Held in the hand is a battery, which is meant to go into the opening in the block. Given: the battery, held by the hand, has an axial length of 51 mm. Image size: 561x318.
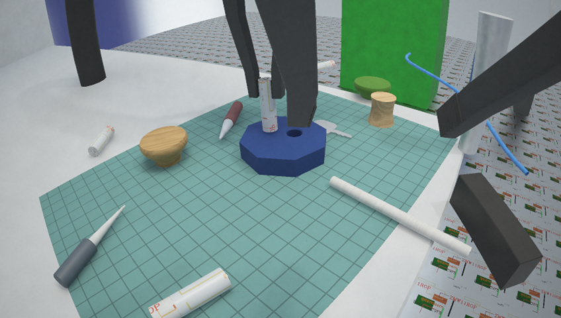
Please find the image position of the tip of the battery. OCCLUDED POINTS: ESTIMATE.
[270, 129]
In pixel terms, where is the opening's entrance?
[294, 132]
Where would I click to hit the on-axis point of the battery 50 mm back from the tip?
[265, 78]
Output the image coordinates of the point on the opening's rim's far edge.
[293, 128]
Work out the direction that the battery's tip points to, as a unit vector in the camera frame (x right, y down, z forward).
[0.07, 0.86, 0.50]
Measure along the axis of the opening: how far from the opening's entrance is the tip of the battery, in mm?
2 mm
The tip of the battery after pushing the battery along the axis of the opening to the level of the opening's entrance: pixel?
[270, 130]
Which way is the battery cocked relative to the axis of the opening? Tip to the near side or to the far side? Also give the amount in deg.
near side, 4.5°
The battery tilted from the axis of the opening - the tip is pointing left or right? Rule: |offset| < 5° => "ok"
ok
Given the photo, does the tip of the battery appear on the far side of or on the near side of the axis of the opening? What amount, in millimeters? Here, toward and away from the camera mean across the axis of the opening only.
far side, 5 mm
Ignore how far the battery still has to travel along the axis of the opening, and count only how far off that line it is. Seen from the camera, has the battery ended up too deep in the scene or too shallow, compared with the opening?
Too deep
